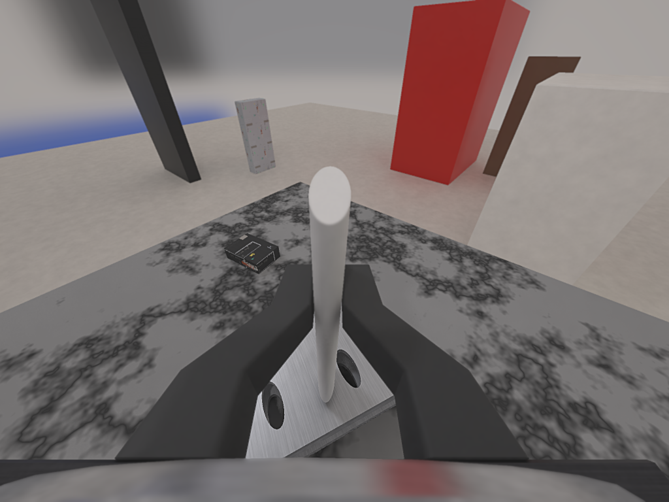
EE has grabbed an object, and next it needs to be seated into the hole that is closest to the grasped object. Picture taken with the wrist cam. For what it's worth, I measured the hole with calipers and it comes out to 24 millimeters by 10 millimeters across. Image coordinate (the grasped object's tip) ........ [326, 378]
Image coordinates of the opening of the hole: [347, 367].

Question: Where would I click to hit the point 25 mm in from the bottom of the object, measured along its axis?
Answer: [326, 359]
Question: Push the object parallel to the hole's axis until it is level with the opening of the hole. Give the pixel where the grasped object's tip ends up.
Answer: [326, 382]
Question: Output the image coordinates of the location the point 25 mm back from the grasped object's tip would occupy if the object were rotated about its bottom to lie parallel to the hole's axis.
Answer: [325, 354]
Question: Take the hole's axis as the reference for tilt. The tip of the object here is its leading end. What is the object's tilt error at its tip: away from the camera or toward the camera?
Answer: The tip is off by 5° away from the camera.
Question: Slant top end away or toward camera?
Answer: away
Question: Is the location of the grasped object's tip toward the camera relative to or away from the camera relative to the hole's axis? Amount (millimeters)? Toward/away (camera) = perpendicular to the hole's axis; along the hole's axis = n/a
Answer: 9 mm toward
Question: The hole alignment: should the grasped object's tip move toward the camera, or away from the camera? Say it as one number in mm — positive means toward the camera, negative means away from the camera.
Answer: -9
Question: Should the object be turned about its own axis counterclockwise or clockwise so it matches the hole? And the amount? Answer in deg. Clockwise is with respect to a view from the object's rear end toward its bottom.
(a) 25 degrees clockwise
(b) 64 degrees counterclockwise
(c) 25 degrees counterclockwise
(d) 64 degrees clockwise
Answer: c
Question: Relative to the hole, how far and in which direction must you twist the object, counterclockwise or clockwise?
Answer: Twist it 25° counterclockwise.
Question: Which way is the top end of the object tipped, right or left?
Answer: It's tipped right.
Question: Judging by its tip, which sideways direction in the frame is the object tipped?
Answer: Left
